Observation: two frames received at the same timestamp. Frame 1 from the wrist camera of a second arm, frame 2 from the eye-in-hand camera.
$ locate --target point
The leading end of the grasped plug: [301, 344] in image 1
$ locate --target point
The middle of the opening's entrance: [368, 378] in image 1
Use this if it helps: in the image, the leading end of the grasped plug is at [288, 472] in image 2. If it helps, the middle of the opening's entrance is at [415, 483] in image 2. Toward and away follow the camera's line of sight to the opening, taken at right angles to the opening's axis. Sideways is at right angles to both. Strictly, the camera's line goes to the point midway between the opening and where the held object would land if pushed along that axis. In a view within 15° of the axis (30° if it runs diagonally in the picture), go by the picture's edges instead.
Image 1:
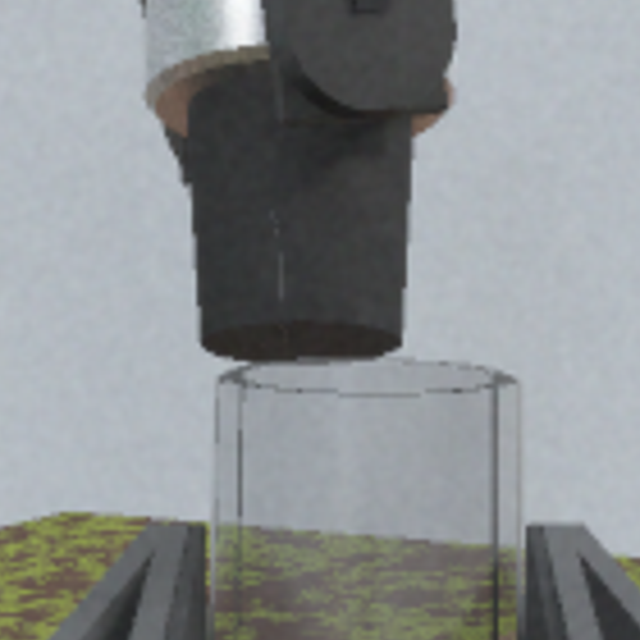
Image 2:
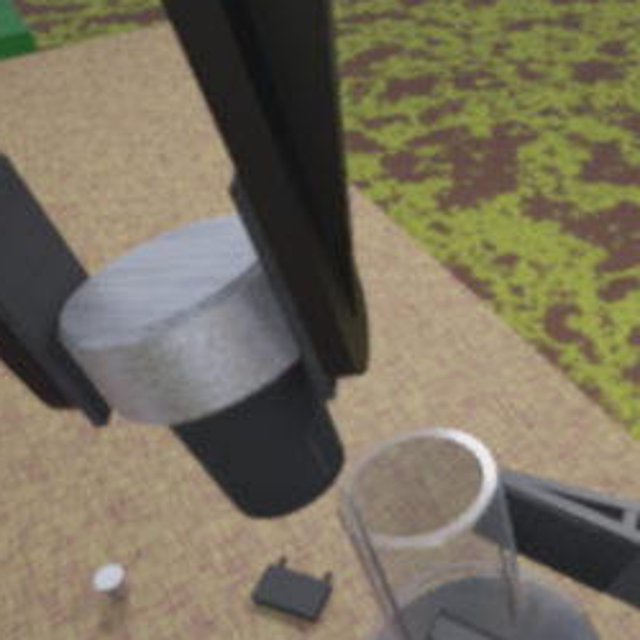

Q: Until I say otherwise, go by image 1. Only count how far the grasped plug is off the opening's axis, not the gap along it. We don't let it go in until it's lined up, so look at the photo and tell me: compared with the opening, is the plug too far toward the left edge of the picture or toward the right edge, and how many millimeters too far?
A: Toward the left edge, 5.7 mm
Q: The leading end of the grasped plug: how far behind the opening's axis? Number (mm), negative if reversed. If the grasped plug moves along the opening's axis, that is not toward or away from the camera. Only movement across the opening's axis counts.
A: 17.2
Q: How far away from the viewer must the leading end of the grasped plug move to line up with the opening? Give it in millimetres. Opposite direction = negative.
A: -17.2
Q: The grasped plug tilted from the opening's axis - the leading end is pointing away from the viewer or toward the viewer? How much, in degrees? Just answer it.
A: Toward, 4.7°
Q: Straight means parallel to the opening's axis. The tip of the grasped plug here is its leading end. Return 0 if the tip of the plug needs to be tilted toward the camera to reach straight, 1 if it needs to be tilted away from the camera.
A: 1
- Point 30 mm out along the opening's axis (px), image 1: [372, 14]
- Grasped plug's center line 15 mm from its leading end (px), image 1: [300, 182]
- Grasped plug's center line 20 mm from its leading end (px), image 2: [225, 366]
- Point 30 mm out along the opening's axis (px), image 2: [361, 311]
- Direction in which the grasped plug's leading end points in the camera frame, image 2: [0.29, 0.75, 0.60]
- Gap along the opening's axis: 5.0 mm
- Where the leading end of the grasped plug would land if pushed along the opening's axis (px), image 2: [299, 496]
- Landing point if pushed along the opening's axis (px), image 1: [300, 400]
